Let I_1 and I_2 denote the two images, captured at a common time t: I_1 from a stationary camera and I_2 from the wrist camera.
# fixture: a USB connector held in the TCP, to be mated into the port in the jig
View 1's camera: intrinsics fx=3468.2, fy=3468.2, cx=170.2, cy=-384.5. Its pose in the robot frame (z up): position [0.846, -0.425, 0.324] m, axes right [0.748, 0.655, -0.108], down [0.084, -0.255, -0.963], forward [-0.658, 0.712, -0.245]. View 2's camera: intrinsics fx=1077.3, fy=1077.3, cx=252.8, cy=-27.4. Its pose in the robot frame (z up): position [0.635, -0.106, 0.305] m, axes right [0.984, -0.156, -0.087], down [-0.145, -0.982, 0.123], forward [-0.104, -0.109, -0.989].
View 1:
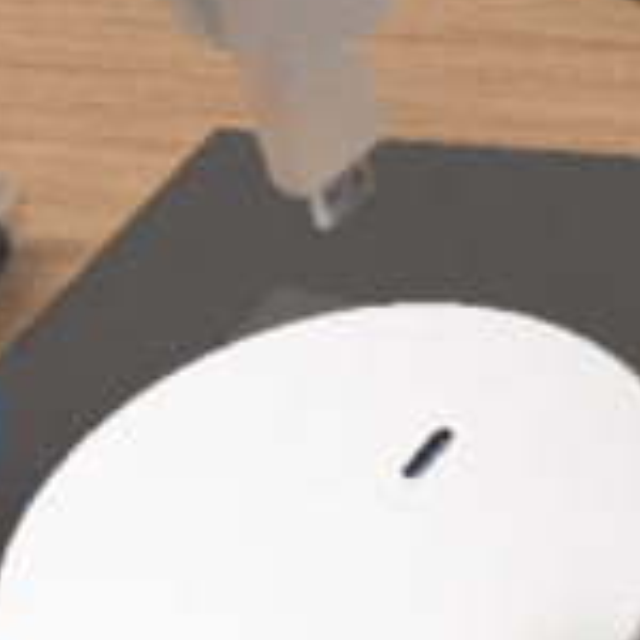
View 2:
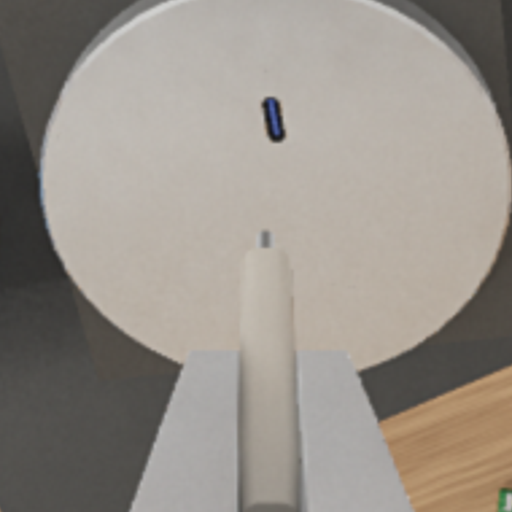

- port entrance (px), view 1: (428, 453)
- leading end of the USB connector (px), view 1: (346, 206)
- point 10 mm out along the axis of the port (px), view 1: (406, 386)
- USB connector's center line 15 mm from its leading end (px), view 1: (311, 100)
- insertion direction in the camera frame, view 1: [0.28, 0.86, 0.43]
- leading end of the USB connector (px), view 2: (265, 254)
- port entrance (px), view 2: (273, 119)
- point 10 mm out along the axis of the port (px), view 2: (272, 152)
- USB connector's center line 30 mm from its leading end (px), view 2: (268, 430)
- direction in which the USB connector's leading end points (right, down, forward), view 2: [0.00, -0.40, 0.92]
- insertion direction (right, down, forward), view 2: [0.04, -0.38, 0.92]
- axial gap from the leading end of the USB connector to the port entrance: 35.6 mm
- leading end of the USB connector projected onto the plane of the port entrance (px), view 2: (272, 120)
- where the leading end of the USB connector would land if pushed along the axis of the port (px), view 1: (426, 453)

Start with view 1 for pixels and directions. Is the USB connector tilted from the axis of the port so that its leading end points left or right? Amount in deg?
0 degrees

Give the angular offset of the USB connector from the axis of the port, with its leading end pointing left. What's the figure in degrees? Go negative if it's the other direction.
0

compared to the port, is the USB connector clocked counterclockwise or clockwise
clockwise

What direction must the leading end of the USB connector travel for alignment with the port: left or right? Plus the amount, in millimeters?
right, 0.2 mm

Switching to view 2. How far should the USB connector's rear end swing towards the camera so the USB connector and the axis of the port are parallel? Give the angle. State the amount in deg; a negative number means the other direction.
1
